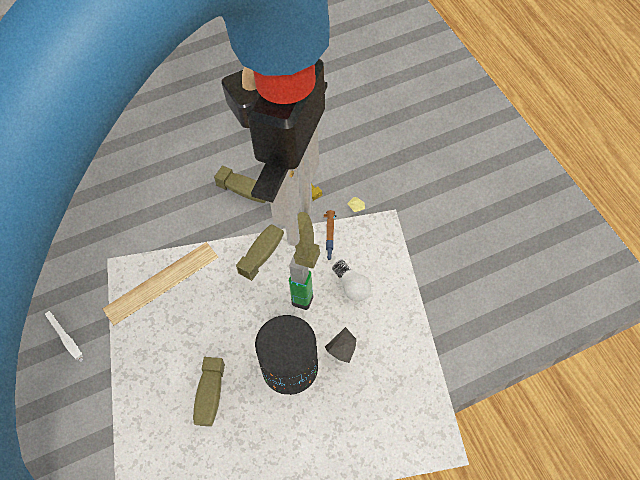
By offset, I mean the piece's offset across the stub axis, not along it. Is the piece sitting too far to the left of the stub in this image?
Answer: No
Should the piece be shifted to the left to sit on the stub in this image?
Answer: Yes
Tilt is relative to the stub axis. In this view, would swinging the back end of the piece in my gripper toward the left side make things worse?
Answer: Yes
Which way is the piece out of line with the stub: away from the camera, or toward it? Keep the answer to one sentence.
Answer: It is out of line toward the camera.
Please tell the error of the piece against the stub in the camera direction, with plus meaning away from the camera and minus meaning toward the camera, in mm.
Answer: -4 mm
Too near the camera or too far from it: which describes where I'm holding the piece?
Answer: Too near the camera.
